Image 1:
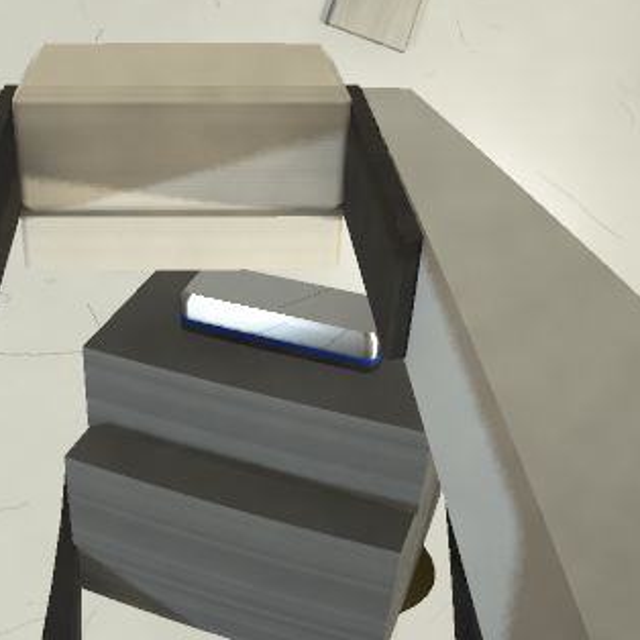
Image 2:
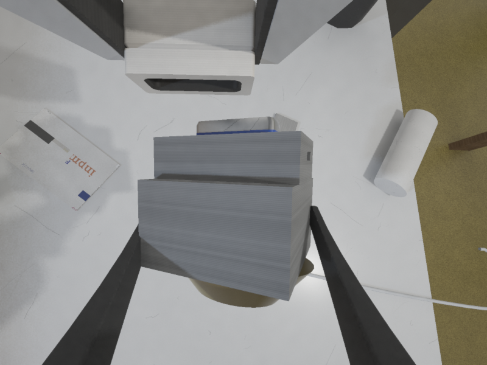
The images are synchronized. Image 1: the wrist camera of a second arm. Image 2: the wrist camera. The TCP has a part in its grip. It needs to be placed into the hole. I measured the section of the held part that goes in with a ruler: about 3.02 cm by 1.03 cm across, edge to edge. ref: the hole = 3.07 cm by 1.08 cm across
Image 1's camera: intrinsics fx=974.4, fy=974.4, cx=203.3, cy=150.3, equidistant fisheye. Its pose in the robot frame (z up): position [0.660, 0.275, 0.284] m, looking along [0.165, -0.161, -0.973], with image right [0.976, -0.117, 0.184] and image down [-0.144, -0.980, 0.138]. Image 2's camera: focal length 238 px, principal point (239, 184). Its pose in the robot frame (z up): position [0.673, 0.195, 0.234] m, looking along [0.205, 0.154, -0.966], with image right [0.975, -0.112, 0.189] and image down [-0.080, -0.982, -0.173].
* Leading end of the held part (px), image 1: (286, 296)
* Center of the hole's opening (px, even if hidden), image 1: (181, 231)
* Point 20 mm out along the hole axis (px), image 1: (182, 353)
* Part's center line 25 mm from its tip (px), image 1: (278, 430)
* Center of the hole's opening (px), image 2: (194, 85)
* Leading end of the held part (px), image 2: (237, 121)
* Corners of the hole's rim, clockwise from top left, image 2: (145, 79), (238, 81), (238, 91), (155, 89)
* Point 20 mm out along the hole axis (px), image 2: (195, 143)
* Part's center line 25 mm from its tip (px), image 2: (236, 189)
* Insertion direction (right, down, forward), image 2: [0.01, -1.00, -0.08]
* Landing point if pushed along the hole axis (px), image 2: (237, 88)
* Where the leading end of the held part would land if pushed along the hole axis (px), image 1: (290, 224)
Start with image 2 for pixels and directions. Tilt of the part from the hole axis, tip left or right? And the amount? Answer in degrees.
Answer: 0°
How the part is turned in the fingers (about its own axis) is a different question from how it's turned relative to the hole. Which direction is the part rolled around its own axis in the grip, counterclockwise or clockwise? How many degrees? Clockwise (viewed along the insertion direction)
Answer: 25° counterclockwise
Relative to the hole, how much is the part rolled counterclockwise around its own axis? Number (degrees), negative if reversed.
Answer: +25
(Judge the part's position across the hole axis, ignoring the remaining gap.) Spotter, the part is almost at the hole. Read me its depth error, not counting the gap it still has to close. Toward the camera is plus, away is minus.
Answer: -1.0 mm
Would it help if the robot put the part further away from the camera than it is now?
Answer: No
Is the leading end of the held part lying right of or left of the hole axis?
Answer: Right
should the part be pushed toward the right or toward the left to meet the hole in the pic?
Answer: toward the left
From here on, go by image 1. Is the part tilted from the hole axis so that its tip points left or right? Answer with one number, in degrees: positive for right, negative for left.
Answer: 0
